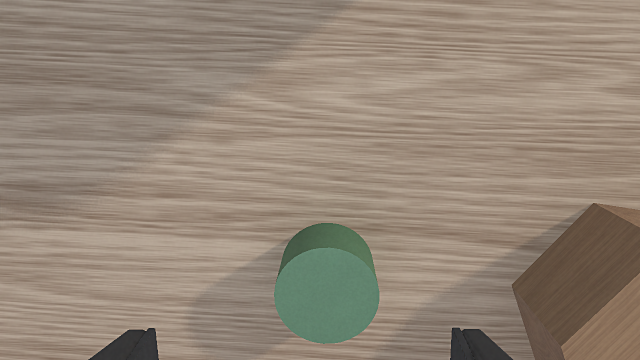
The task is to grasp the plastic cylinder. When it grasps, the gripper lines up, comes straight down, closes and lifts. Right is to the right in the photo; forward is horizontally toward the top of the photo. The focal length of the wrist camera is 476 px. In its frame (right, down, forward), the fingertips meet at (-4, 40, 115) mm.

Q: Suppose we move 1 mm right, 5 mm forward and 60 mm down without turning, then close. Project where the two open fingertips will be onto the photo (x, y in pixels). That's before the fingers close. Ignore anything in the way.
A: (218, 238) and (414, 236)

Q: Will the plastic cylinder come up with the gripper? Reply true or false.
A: false

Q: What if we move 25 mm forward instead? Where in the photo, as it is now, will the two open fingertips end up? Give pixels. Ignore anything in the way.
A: (149, 253) and (457, 251)

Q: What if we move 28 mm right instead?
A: (271, 348) and (567, 348)

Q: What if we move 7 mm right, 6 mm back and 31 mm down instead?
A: (215, 307) and (446, 306)

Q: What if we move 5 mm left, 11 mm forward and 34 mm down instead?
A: (179, 250) and (410, 249)
